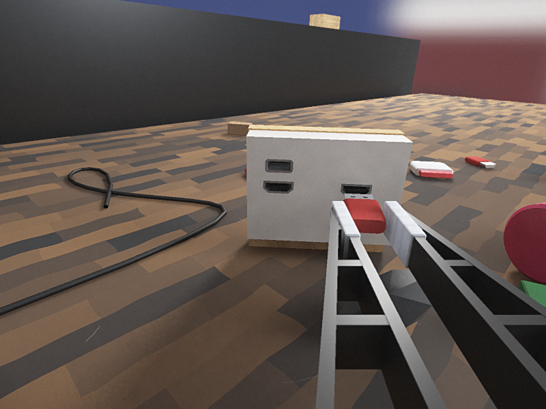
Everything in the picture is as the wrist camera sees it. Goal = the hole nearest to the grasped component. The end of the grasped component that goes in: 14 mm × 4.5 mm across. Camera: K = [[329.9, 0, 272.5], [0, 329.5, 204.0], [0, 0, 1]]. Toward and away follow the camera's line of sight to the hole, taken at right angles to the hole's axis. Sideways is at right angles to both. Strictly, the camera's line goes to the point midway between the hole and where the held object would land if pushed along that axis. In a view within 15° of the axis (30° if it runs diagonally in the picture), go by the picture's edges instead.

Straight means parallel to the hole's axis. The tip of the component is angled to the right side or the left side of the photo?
It is angled to the right side.
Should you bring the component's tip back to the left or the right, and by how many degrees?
The left, 4°
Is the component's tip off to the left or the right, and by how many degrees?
The right, 4°
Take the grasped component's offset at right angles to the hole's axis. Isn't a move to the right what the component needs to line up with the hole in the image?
Yes
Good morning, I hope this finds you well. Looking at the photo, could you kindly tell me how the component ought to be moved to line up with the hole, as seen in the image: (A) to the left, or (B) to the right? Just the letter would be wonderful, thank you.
B
